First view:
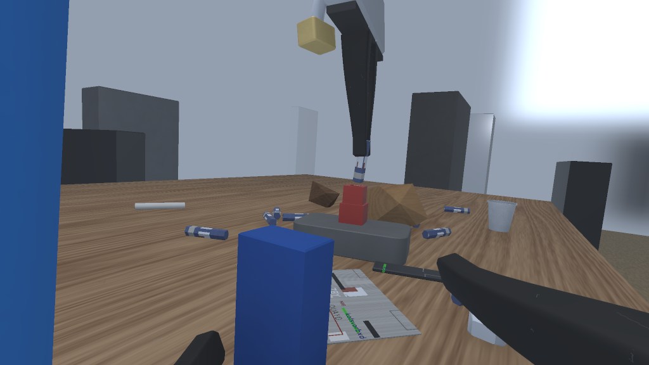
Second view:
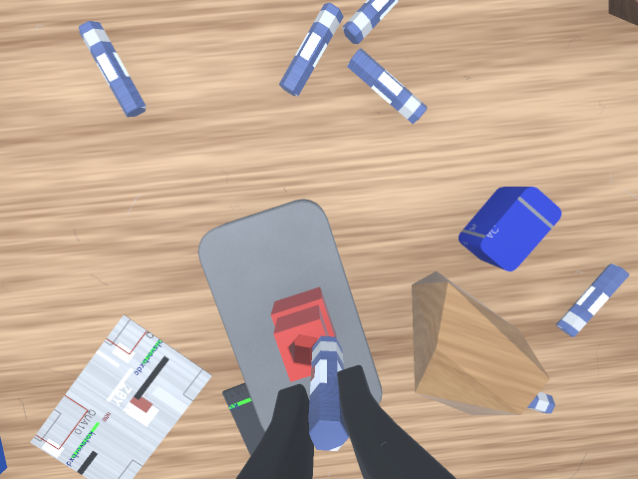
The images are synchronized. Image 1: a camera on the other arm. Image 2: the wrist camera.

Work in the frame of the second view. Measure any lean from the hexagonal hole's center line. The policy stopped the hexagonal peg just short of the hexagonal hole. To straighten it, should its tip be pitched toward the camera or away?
Its tip should be pitched away from the camera.
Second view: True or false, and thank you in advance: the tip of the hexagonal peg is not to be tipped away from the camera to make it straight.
False
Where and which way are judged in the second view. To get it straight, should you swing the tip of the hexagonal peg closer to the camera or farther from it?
farther
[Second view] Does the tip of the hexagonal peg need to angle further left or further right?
Further left
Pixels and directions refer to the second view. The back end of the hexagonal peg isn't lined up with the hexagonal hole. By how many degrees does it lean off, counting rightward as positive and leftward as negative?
-3°
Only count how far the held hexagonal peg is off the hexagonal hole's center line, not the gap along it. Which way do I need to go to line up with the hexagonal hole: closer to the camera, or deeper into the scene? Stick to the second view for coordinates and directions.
Deeper into the scene.
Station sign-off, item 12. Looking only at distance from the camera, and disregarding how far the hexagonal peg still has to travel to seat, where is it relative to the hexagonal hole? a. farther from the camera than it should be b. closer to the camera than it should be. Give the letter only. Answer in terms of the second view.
b
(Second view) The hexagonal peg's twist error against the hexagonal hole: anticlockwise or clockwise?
The twist error is anticlockwise.
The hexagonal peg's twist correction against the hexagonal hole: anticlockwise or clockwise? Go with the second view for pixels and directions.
The twist correction is clockwise.
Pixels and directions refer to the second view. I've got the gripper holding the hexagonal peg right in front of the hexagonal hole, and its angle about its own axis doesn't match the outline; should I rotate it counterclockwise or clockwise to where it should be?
Rotate it 8° clockwise.
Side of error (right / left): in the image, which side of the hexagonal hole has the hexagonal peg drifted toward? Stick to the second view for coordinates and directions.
Right
